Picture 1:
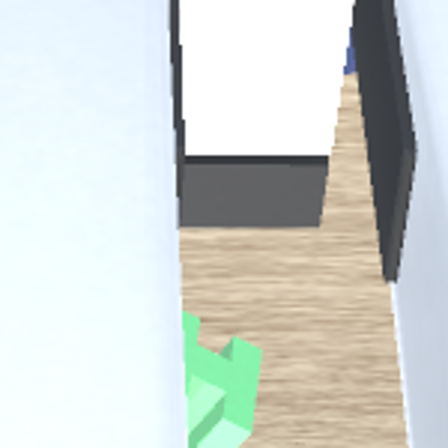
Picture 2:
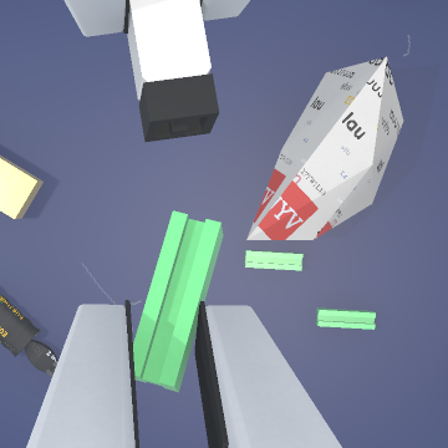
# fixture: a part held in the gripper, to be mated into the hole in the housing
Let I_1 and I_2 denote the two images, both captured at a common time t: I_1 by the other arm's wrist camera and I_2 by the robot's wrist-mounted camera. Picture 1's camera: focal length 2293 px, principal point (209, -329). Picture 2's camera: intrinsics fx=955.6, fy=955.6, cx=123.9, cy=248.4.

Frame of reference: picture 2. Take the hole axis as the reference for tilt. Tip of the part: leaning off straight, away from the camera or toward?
Away

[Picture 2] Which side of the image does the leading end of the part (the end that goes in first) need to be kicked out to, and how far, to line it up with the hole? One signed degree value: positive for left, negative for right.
25°

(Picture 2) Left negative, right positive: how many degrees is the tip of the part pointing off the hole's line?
25°

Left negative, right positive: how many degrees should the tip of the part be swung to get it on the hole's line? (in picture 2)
-25°

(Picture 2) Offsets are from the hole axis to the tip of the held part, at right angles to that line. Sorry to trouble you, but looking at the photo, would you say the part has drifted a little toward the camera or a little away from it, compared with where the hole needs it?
toward

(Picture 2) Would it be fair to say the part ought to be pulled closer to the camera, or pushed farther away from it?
pushed
